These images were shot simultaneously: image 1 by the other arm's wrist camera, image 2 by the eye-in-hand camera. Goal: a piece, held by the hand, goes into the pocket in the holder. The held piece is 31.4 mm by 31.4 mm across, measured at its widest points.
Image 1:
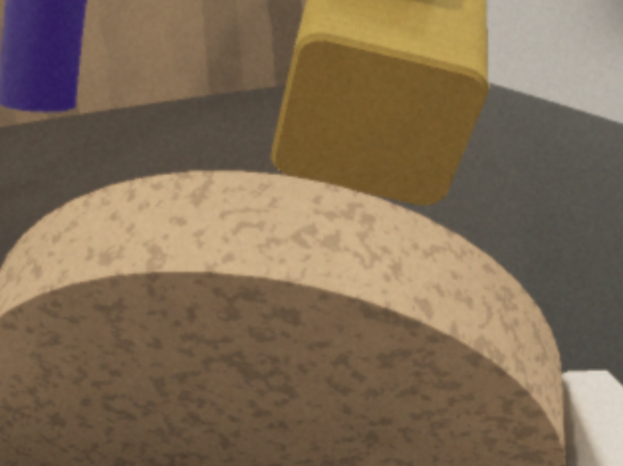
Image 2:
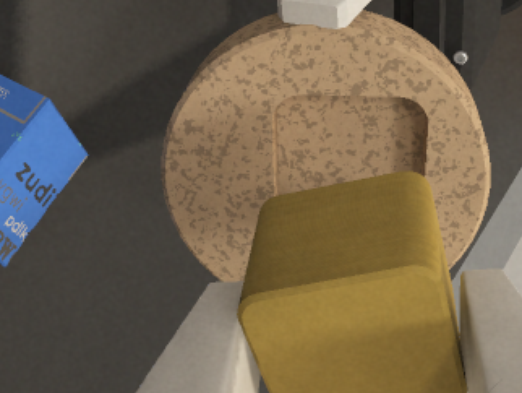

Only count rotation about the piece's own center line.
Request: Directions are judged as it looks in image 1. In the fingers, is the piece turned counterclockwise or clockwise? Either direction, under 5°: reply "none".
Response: Clockwise
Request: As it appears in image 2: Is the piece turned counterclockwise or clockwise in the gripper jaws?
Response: Counterclockwise
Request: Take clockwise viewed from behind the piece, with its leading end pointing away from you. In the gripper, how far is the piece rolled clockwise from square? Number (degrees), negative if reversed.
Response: -9.8
